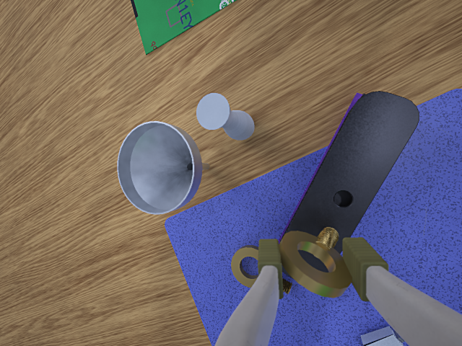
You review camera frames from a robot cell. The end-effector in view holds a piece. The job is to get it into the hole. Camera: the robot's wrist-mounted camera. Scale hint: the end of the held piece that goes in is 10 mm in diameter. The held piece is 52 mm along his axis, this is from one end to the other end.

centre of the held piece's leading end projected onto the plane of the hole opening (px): [328, 229]
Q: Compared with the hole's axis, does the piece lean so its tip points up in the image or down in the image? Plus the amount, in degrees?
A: 6 degrees up
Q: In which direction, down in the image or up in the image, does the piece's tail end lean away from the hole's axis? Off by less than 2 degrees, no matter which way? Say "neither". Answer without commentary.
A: down
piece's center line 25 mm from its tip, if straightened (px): [334, 250]
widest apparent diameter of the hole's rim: 18 px
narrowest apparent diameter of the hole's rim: 16 px
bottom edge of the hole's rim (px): [343, 207]
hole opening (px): [343, 199]
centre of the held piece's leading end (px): [330, 234]
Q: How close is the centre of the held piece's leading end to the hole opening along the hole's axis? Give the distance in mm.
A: Unclear when looking along the axis: roughly 5 to 22 mm. A look from the side would help.
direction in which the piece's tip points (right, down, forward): [0.60, -0.13, 0.79]
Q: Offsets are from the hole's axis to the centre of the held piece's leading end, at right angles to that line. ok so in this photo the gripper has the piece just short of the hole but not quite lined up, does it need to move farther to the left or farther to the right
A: farther to the right
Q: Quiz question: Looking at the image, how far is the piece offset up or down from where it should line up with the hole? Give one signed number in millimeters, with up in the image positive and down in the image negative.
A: -20.4 mm
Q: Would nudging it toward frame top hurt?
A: No
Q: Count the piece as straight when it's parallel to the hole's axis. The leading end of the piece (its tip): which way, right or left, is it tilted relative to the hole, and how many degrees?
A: Right, 17°
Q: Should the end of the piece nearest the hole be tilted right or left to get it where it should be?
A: left
